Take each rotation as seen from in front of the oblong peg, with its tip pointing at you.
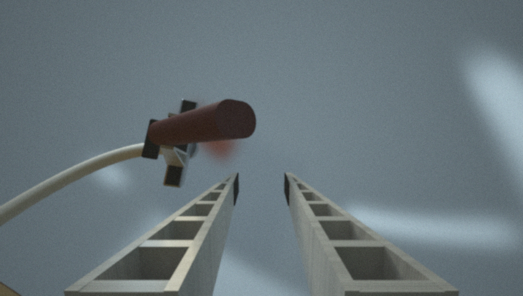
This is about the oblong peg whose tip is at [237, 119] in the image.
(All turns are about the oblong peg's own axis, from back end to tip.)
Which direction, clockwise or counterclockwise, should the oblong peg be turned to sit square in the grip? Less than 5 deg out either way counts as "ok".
clockwise
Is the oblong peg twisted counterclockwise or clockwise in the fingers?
counterclockwise
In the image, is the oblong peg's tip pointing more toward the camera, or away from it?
toward
